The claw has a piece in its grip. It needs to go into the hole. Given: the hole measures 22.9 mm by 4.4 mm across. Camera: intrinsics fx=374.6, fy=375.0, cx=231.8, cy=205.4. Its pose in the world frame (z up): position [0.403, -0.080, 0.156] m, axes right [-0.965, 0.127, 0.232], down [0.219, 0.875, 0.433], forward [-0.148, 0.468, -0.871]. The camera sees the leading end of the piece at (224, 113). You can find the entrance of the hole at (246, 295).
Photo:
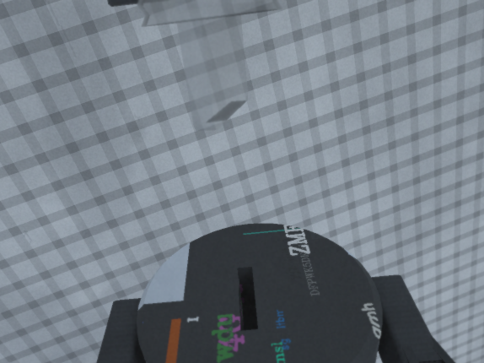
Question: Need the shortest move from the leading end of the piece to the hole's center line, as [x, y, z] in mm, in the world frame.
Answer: [-0.5, -0.2, -1.9]
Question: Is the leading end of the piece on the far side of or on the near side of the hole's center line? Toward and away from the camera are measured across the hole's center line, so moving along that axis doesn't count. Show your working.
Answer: Leading end at (224, 113), hole at (246, 295)
Gap along the axis ≈ 52.7 mm
Pushed straight in, it lands at (247, 301)
Its miss has a component of 5.5 px to the near side
Scale that way ≈ 2.77 px/mm
Offset = 5.5 / 2.77 = 2.0 mm
Answer: Near side
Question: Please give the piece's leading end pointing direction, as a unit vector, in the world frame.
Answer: [0.02, 1.00, 0.01]
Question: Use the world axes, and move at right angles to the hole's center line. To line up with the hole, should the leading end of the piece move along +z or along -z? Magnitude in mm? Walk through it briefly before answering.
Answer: Move right ≈ 0.1 mm, along [-0.98, 0.02, 0.19]
Move to the far side ≈ 2.0 mm, along [-0.19, -0.09, -0.98]
z: 0.1 × 0.19 + 2.0 × -0.98 = -1.9 mm
Answer: 1.9 mm -z
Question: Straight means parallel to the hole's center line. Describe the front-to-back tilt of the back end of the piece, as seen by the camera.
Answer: Leaning away from the camera
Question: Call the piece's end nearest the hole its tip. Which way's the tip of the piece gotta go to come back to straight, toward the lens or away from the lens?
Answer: Away
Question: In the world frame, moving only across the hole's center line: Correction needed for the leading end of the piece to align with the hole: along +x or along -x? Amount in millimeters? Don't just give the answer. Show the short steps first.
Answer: Move right ≈ 0.1 mm, along [-0.98, 0.02, 0.19]
Move to the far side ≈ 2.0 mm, along [-0.19, -0.09, -0.98]
x: 0.1 × -0.98 + 2.0 × -0.19 = -0.5 mm
Answer: 0.5 mm -x
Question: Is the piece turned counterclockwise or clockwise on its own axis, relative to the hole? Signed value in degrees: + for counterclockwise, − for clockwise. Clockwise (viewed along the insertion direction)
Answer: -17
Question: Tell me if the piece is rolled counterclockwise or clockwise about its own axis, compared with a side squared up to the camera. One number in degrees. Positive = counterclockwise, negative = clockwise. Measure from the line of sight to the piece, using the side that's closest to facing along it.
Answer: -19
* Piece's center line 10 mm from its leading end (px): (218, 59)
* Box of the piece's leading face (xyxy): [196, 100, 247, 130]
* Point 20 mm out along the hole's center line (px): (240, 239)
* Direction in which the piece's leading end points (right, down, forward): [0.11, 0.88, 0.46]
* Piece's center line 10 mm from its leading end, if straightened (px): (218, 60)
